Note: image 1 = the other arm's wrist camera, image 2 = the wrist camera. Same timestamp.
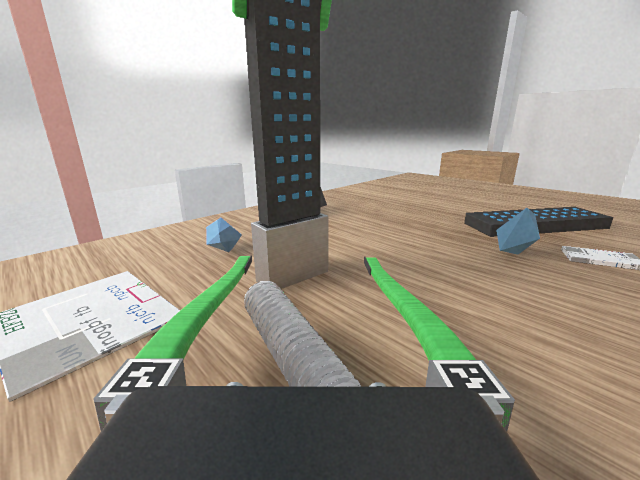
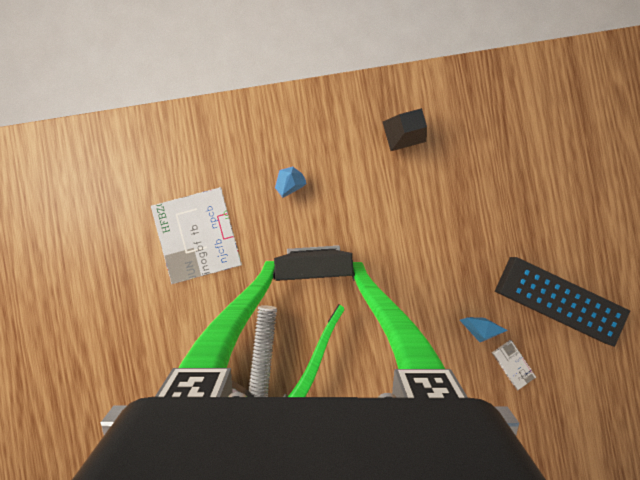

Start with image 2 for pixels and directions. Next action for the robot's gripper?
It's lined up and straight, so guide it straight in.
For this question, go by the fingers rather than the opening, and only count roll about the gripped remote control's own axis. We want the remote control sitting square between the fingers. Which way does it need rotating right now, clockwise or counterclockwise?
It needs rotating clockwise, by 4°.
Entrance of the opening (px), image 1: (290, 218)
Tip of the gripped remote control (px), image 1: (290, 218)
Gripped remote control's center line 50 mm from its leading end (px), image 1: (288, 143)
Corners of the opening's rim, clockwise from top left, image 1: (258, 222), (310, 211), (321, 215), (268, 227)
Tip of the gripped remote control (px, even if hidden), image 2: (314, 257)
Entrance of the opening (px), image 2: (314, 257)
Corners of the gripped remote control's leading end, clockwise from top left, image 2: (292, 253), (335, 250), (335, 261), (293, 264)
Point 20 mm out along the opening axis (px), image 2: (314, 258)
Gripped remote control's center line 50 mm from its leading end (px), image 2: (314, 259)
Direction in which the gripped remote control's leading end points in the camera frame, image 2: [-0.02, 0.02, 1.00]
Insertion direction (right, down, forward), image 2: [-0.02, 0.02, 1.00]
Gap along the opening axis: 0.2 mm
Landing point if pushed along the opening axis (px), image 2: (314, 257)
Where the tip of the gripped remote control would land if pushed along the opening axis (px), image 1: (290, 218)
